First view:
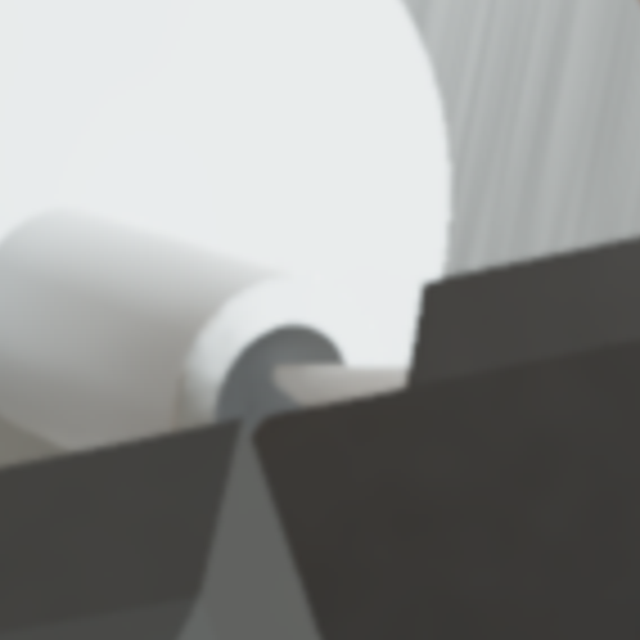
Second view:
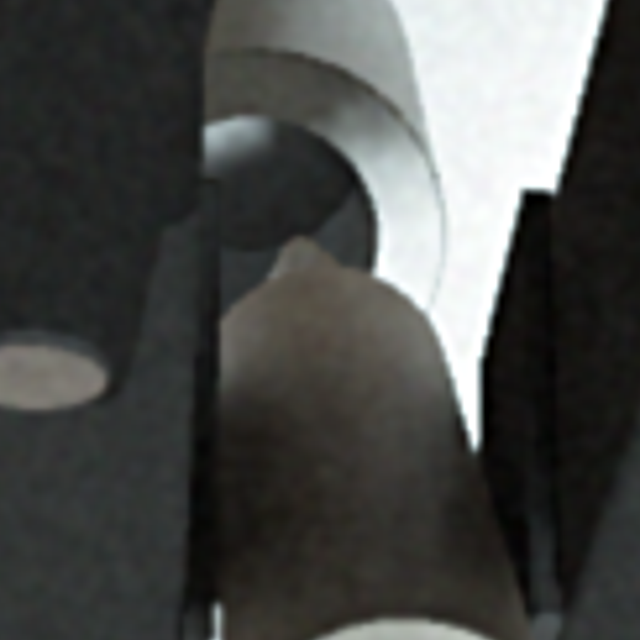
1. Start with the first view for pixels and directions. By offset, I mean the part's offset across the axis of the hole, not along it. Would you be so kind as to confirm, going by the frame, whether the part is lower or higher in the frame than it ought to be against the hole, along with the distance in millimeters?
Higher, 2.3 mm

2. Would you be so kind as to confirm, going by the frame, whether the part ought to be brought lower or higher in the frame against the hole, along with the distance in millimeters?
Lower, 2.3 mm

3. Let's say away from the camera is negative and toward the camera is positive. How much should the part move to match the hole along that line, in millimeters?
-1.5 mm

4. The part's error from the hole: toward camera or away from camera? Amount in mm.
Toward camera, 1.5 mm.

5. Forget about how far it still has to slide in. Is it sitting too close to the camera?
Yes
